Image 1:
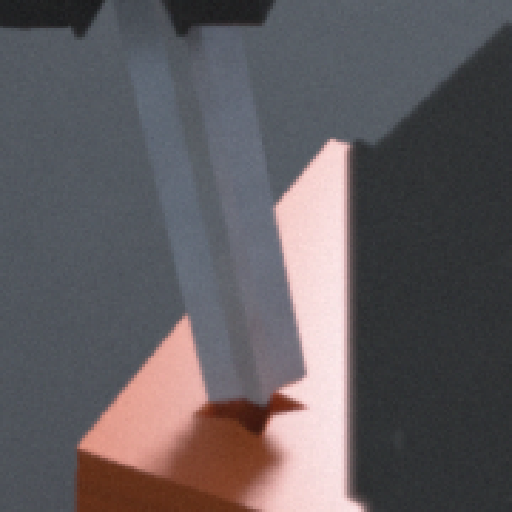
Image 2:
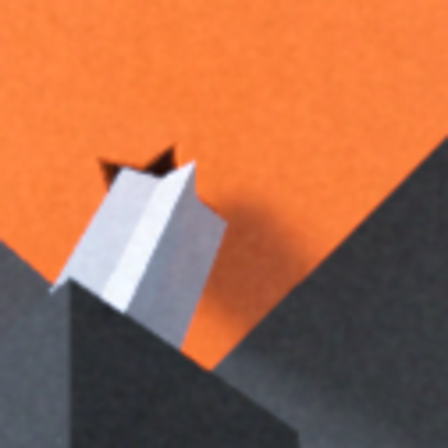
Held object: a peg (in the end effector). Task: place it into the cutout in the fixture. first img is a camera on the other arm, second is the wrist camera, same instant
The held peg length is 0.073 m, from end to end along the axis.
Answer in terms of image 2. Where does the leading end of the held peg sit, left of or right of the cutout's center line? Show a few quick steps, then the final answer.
Tip at [168, 207], cutout at [149, 203]
Gap along the axis ≈ 2.8 mm
Pushed straight in, it lands at [167, 201]
Its miss has a component of 17.9 px right
Scale that way ≈ 10.98 px/mm
Offset = 17.9 / 10.98 = 1.6 mm
So: Right
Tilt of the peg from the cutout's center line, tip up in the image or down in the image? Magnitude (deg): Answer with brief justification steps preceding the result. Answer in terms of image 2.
Tip at [168, 207]
10 mm back along its center line: [146, 253]
If it were straight, that would be at [173, 230]
The difference has a component of 24.4 px down in the image
At about 11.75 px/mm, that's 24.4 / 11.75 = 2.1 mm
Its back end leans asin(2.1 / 10) = 12° that way, so its tip points up in the image
So: 12° up
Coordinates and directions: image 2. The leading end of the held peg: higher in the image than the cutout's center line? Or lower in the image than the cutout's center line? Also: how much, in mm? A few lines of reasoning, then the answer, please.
Tip at [168, 207], cutout at [149, 203]
Gap along the axis ≈ 2.8 mm
Pushed straight in, it lands at [167, 201]
Its miss has a component of 2.0 px up in the image
Scale that way ≈ 10.65 px/mm
Offset = 2.0 / 10.65 = 0.2 mm
So: 0.2 mm higher
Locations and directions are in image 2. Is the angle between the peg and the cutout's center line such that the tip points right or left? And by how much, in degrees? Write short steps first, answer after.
Tip at [168, 207]
10 mm back along its center line: [146, 253]
If it were straight, that would be at [173, 230]
The difference has a component of 26.6 px left
At about 12.15 px/mm, that's 26.6 / 12.15 = 2.2 mm
Its back end leans asin(2.2 / 10) = 13° that way, so its tip points right
So: 13° right
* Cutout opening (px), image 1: [247, 399]
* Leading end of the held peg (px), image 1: [256, 387]
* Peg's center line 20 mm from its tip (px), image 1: [216, 204]
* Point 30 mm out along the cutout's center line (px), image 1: [273, 139]
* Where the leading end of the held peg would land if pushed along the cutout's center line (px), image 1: [253, 409]
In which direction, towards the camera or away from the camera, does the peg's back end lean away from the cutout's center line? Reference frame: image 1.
Away
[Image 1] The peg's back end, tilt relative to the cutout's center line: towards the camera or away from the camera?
Away
